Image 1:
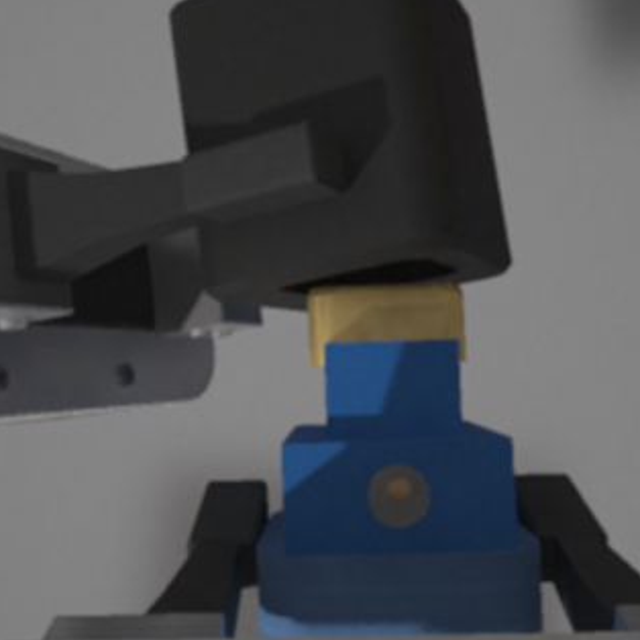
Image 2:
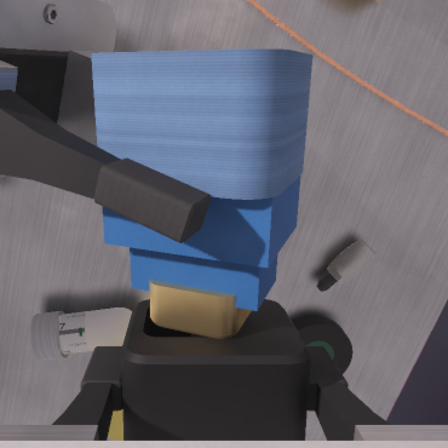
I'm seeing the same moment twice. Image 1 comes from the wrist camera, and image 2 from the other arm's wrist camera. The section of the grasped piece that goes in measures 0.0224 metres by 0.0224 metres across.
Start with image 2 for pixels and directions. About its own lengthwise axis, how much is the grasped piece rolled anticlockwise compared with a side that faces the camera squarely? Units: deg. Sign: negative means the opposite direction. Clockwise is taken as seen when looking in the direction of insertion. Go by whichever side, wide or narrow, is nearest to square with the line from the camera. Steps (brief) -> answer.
Across its leading end, its midline runs from (166,305) to (244,320)
Square to the camera, that would run from (162,312) to (246,313)
So it's rolled about 21° clockwise
Answer: -21

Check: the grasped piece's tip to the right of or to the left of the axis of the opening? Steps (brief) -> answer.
Leading end at (204,312), opening at (190,319)
Gap along the axis ≈ 1.6 mm
Pushed straight in, it lands at (204,319)
Its miss has a component of 14.3 px to the right
Scale that way ≈ 3.93 px/mm
Offset = 14.3 / 3.93 = 3.6 mm
Answer: right

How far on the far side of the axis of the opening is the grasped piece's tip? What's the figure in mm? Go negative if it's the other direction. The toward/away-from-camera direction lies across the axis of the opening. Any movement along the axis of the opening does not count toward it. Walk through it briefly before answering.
Image 2: leading end at (204,312), opening at (190,319)
Image 1: leading end at (382,292), opening at (371,280)
Let g be the gap along the axis, d the offset away from image 2's camera, and s the offset to the right in image 2
s ≈ 3.6 mm
In image 2 it looks 1.6 mm out along the axis: 0.93 g + 0.37 d - 0.01 s = 1.6
In image 1 it looks 1.4 mm across the axis (right is positive): 0.95 d + 0.31 s = 1.4
Solving: g = 1.6 mm, d = 0.3 mm
Answer: +0.3

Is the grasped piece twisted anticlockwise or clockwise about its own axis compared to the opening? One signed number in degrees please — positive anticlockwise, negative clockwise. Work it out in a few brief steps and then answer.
Across its leading end, its midline runs from (166,305) to (244,320)
Matched to the opening, that would run from (162,313) to (246,312)
So it's rolled about 23° clockwise
Answer: -23

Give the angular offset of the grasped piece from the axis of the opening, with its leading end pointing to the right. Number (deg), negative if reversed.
0

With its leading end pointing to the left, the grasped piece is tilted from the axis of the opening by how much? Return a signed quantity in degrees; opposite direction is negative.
0

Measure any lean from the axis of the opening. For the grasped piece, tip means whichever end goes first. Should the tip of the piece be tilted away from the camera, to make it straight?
No

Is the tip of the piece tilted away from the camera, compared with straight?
Yes
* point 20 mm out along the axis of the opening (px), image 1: (391,414)
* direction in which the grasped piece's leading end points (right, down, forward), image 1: [-0.03, -1.00, 0.06]
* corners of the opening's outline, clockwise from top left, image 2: (148,304), (230,304), (240,337), (141,337)
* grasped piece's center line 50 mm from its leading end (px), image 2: (207,107)
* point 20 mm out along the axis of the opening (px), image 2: (190,242)
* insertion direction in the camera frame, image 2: [0.00, 0.97, 0.24]
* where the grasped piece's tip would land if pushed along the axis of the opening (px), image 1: (380,282)
